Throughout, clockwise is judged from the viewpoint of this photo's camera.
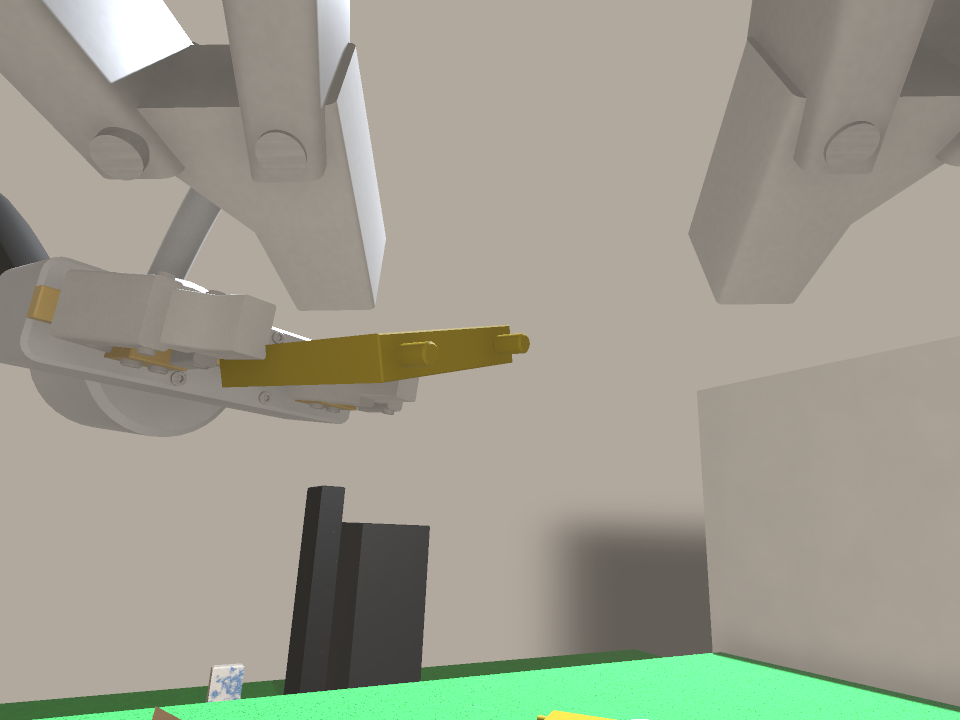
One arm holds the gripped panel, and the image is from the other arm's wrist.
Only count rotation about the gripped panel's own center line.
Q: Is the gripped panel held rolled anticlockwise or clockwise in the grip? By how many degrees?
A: anticlockwise, 19°
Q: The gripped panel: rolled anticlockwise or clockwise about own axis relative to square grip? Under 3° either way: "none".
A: anticlockwise
